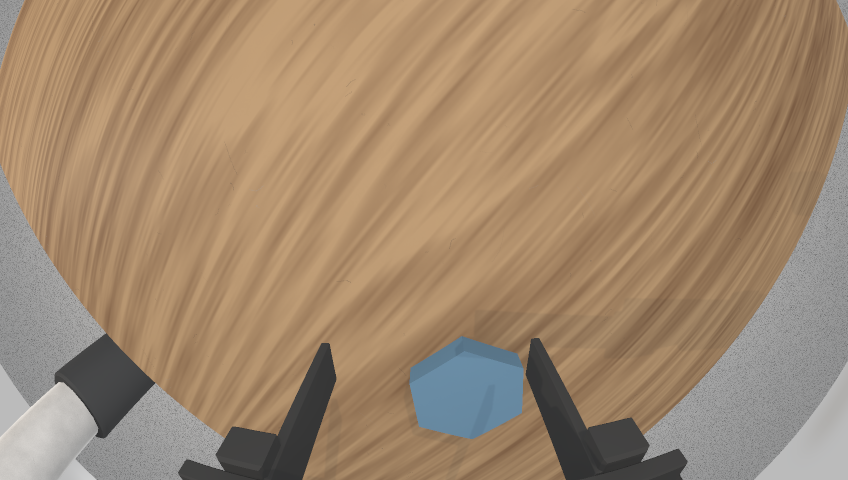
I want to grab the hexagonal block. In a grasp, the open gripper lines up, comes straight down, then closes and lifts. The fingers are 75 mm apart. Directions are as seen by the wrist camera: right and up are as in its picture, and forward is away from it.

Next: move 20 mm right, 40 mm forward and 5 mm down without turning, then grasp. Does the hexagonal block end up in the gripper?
No.

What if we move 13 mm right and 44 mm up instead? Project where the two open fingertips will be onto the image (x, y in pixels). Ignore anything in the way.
(364, 247) and (565, 241)

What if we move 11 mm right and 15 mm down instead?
(361, 396) and (549, 388)

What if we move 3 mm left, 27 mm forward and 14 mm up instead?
(341, 311) and (505, 307)

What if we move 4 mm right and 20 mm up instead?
(340, 313) and (539, 307)

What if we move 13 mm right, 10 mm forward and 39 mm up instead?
(368, 261) and (555, 255)

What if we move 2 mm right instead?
(338, 362) and (532, 356)
